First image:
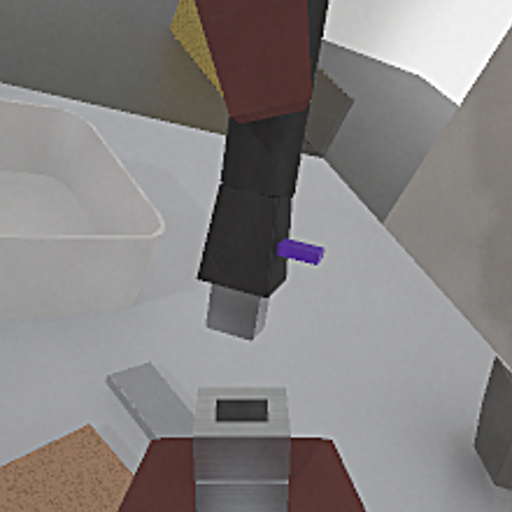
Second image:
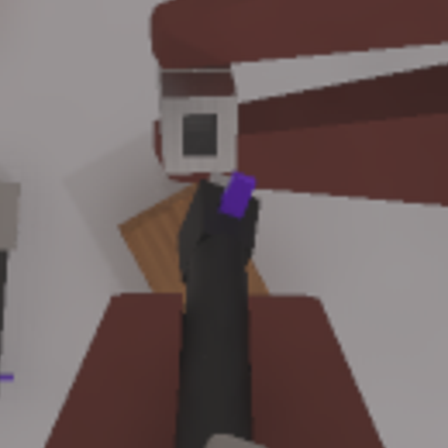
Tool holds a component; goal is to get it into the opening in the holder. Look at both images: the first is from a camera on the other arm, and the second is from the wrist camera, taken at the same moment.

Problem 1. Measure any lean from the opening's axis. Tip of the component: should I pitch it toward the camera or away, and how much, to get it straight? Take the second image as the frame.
Toward, 9°
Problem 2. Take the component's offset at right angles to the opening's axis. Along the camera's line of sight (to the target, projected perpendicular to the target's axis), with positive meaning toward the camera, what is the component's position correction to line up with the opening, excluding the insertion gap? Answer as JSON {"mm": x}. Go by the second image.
{"mm": 0.9}
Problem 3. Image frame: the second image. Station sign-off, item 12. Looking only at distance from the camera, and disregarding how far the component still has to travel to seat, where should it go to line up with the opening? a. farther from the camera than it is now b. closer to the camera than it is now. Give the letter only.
b
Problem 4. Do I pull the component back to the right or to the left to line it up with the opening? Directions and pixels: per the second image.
left
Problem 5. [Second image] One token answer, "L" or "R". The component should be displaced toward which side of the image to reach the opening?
L
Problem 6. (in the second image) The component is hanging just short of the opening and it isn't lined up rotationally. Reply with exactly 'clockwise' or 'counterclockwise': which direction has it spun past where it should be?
clockwise
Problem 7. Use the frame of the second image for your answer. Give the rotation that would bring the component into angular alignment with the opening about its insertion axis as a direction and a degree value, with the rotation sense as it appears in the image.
anticlockwise 21 deg
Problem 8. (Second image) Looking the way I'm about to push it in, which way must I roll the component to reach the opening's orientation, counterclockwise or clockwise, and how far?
Counterclockwise, 21°.
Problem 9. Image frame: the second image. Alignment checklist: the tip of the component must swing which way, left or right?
left
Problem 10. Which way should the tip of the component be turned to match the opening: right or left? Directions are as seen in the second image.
Left
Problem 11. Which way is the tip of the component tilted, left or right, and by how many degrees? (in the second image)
Right, 5 degrees
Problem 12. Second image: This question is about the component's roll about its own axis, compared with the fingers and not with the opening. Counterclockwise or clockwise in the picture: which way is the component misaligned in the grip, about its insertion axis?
clockwise
